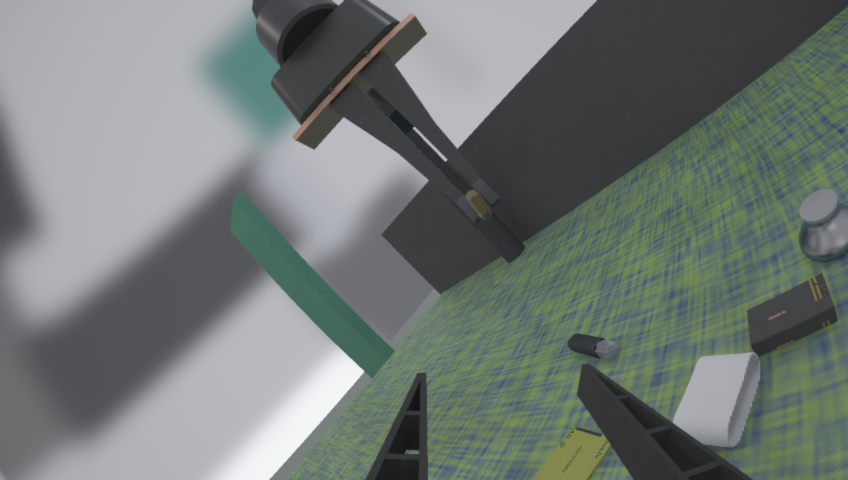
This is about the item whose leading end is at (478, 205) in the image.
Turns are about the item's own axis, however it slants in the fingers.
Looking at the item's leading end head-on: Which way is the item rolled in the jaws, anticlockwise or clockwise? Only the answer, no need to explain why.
clockwise
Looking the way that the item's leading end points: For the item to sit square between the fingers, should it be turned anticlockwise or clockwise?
clockwise
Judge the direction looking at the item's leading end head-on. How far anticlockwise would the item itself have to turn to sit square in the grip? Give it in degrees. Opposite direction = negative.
7
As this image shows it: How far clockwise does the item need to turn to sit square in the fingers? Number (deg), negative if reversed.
-7
